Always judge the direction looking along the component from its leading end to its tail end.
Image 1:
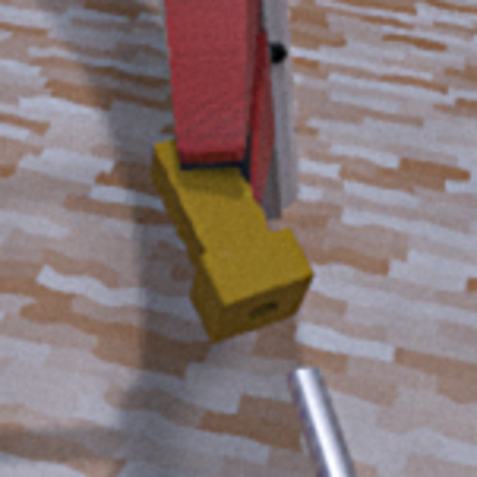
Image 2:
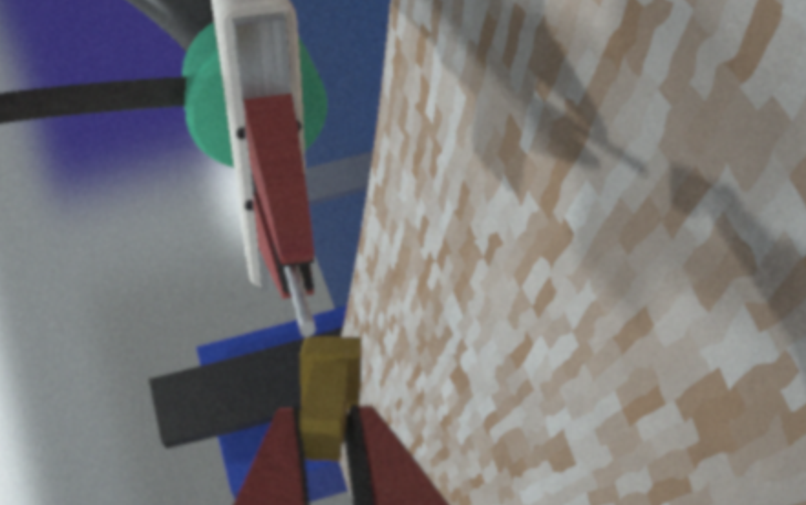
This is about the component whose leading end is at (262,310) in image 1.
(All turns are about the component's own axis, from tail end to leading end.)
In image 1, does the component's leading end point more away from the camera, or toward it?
toward

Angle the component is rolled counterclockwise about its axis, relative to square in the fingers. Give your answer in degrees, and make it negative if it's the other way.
-7
